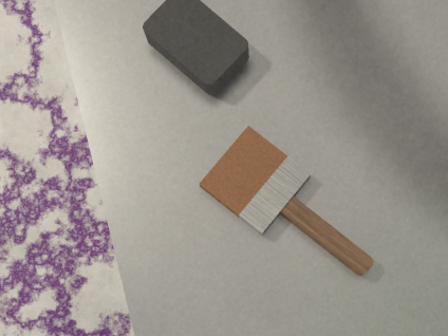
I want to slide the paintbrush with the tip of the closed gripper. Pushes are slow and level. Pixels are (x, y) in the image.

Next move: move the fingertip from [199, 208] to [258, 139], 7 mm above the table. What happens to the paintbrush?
It slides, and turns clockwise by about 45° (seen from above).
